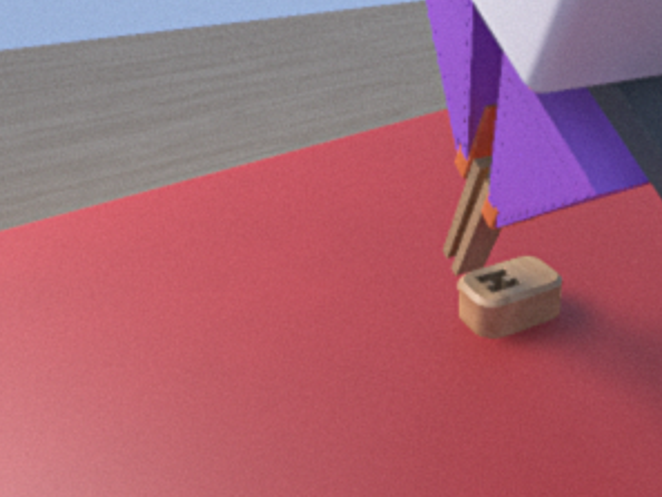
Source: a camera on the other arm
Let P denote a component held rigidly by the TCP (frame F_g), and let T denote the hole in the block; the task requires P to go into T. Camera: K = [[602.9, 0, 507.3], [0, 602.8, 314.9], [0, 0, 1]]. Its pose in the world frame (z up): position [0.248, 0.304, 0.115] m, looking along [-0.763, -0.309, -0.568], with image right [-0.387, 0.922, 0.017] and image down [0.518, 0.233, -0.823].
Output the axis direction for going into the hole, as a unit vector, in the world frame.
[0.00, 0.00, -1.00]
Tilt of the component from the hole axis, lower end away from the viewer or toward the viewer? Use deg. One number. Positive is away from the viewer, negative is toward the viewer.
28
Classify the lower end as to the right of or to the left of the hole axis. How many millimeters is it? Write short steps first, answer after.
Lower end at (463, 259), hole at (498, 280)
Gap along the axis ≈ 4.7 mm
Pushed straight in, it lands at (463, 271)
Its miss has a component of 34.7 px to the left
Scale that way ≈ 3.08 px/mm
Offset = 34.7 / 3.08 = 11.3 mm
Answer: 11.3 mm left
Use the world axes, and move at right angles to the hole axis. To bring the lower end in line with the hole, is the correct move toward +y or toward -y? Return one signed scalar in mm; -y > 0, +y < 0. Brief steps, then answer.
Move to the right ≈ 11.3 mm, along [-0.42, 0.91, 0.00]
Move away from the viewer ≈ -5.7 mm, along [-0.91, -0.42, 0.00]
y: 11.3 × 0.91 + -5.7 × -0.42 = 12.7 mm
Answer: -12.7
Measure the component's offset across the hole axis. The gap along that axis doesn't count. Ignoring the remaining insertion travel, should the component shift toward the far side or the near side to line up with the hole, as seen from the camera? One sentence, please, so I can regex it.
It should shift toward the near side.
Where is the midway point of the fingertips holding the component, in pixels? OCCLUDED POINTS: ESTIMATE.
(494, 190)
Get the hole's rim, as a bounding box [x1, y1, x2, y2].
[476, 269, 520, 291]
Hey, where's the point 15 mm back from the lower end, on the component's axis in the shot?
(473, 232)
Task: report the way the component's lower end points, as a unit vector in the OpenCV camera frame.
[-0.28, 0.45, 0.85]
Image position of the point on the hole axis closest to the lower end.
(498, 267)
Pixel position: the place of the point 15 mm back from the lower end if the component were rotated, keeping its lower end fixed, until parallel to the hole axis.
(462, 216)
